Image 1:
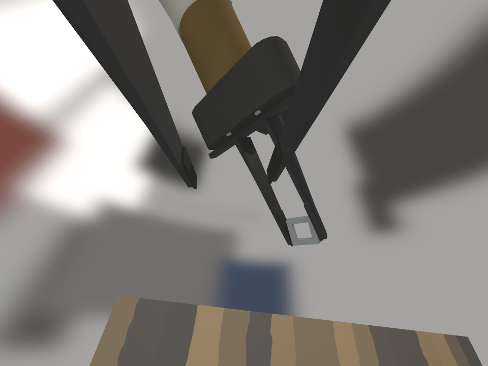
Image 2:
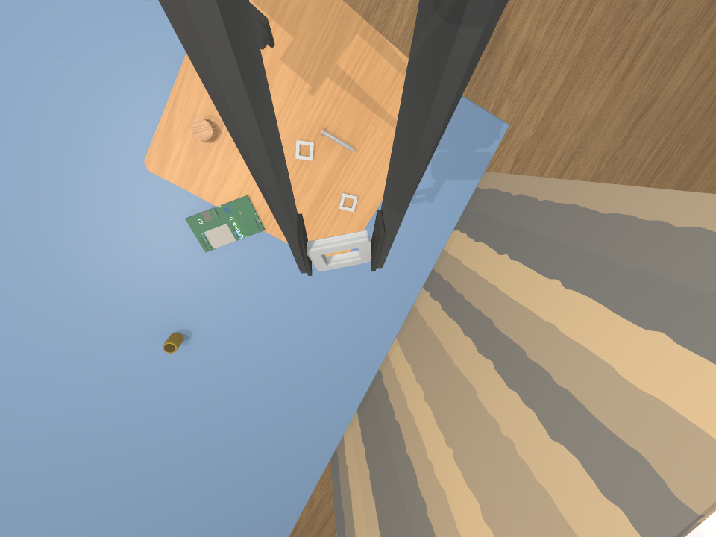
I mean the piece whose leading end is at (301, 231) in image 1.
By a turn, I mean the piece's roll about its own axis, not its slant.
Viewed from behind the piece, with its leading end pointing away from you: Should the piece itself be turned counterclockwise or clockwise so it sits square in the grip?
clockwise
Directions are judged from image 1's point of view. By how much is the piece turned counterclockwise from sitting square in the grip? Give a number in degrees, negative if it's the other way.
-8
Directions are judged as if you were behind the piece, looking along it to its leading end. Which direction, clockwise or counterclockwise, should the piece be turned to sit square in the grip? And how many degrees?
clockwise, 8°
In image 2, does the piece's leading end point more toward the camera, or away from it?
away
